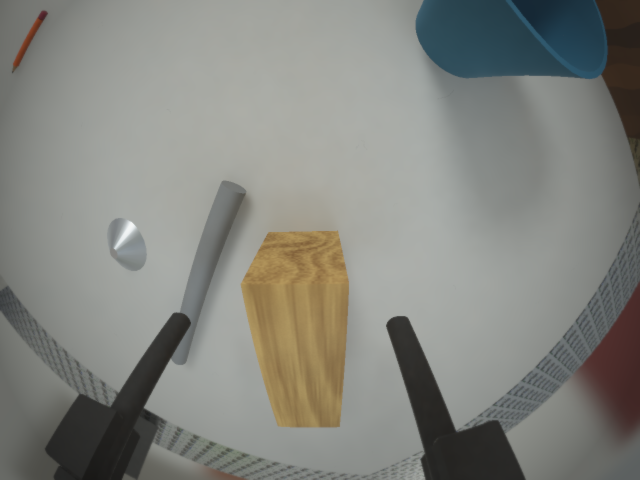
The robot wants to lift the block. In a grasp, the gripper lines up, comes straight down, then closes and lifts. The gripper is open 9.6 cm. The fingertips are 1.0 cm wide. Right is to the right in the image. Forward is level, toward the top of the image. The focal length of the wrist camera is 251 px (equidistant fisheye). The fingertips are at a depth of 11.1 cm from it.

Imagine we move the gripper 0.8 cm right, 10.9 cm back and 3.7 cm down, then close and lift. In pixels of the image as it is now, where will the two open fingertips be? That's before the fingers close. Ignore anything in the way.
(254, 388) and (365, 389)

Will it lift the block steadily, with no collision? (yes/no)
no

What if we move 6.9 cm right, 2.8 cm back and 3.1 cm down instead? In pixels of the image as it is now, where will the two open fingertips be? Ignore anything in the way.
(325, 327) and (462, 316)

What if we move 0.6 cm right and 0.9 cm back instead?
(205, 333) and (394, 335)
